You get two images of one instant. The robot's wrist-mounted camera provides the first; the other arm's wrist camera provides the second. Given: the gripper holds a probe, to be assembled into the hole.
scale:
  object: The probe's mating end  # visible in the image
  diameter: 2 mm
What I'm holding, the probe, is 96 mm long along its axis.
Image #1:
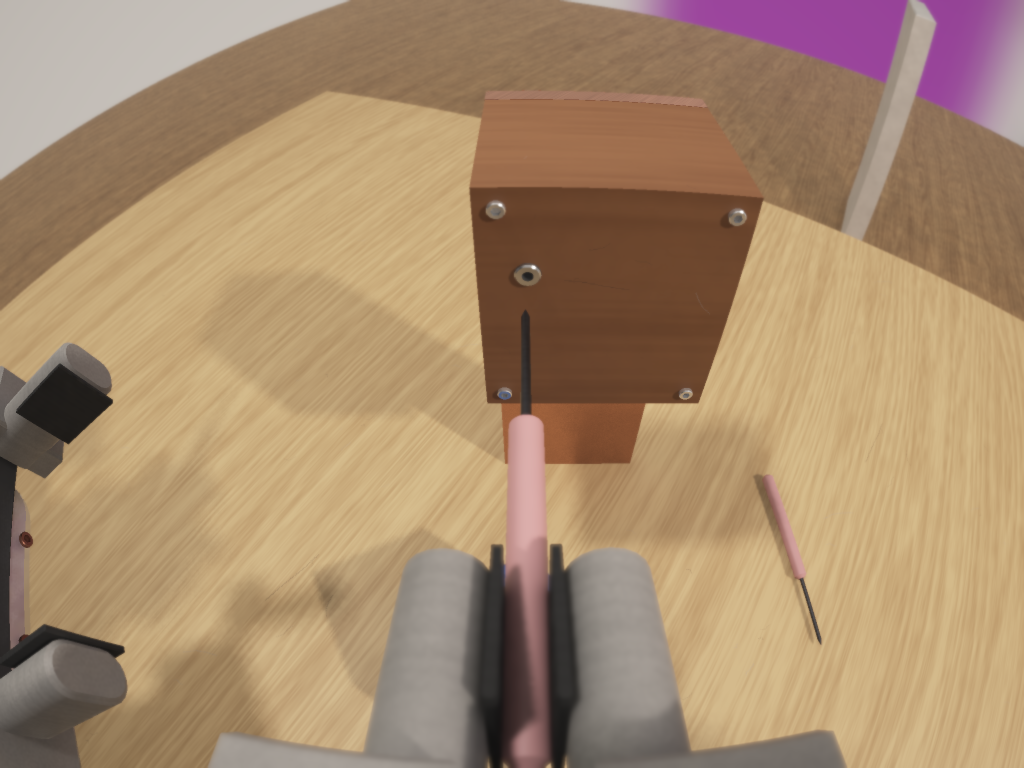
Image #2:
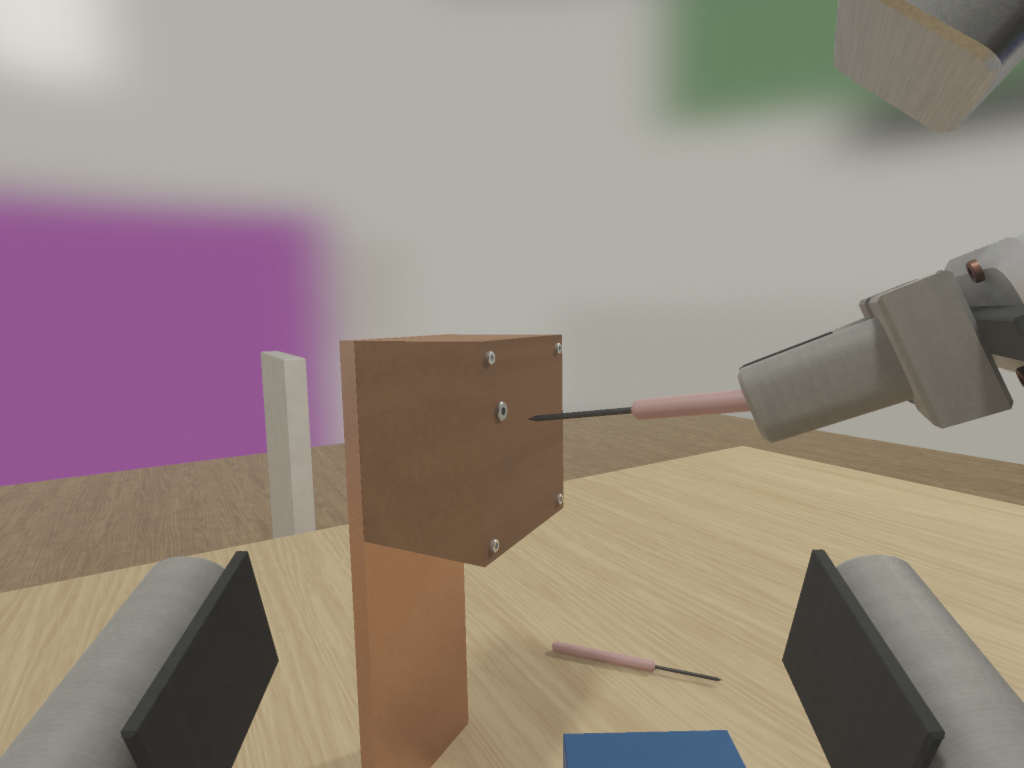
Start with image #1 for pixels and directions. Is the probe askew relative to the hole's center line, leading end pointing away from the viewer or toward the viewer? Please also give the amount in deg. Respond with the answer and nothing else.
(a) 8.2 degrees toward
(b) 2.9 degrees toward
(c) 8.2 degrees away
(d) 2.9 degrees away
c

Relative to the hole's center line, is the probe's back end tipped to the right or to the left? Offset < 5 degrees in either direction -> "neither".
neither

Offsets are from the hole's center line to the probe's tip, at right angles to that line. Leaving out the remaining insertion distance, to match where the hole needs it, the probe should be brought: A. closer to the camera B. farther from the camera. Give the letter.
A
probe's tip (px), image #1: (525, 309)
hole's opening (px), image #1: (527, 276)
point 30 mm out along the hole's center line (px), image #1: (526, 371)
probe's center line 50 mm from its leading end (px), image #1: (526, 484)
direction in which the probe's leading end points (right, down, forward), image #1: [0.00, -0.66, 0.75]
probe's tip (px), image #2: (528, 419)
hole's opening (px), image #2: (503, 411)
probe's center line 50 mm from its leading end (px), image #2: (681, 405)
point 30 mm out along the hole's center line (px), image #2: (587, 417)
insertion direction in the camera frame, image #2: [-0.89, -0.04, 0.46]
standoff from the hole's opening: 10 mm
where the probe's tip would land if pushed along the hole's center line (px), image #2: (502, 417)
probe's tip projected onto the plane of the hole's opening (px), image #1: (525, 282)
